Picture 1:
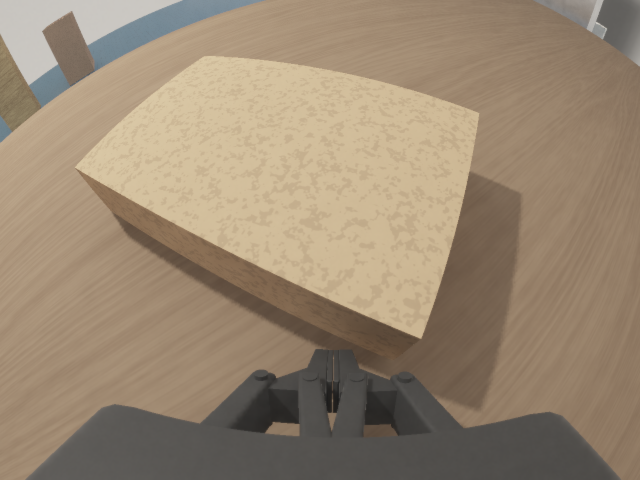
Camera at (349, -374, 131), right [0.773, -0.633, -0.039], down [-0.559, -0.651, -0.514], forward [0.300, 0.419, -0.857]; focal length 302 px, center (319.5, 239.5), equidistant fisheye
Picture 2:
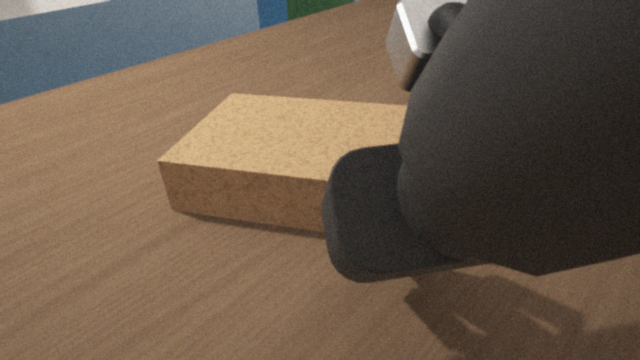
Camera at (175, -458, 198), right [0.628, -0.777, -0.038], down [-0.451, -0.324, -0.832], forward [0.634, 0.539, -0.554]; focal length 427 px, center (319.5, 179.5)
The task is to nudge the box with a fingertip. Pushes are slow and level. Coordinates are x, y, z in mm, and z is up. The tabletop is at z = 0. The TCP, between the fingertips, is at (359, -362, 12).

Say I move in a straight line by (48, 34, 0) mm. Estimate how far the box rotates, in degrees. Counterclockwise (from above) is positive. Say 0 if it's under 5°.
18

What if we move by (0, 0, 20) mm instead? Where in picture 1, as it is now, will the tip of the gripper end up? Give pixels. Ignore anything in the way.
(333, 357)

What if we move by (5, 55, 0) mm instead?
(262, 260)
